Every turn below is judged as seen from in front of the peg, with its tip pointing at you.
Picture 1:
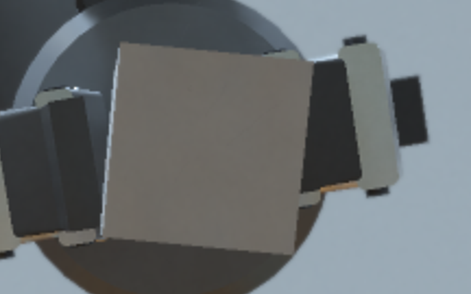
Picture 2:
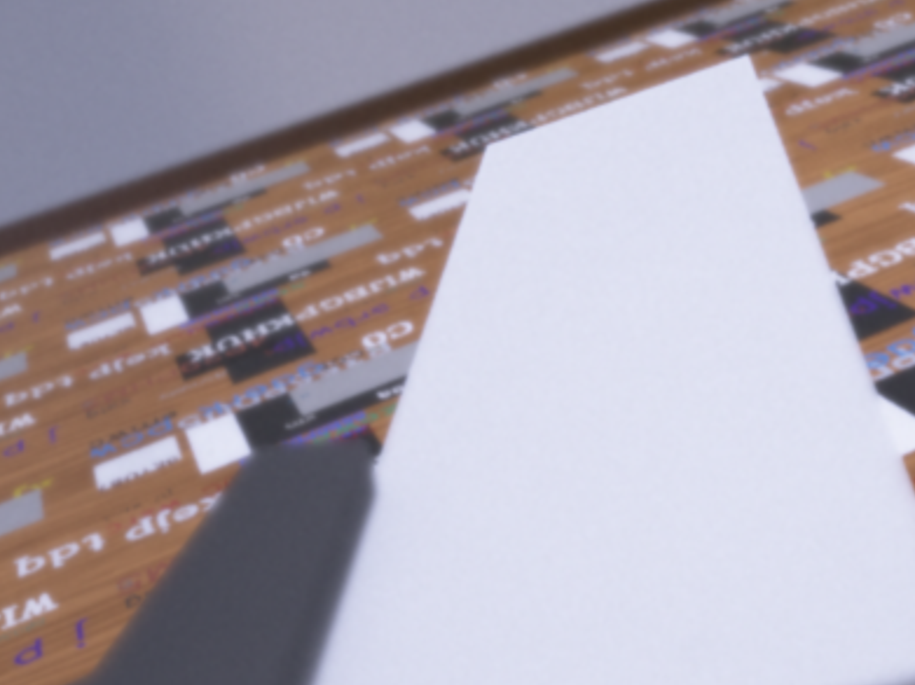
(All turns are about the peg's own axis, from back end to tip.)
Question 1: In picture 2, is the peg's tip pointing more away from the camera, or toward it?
away

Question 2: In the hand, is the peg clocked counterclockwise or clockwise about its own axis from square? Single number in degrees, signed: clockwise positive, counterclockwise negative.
15
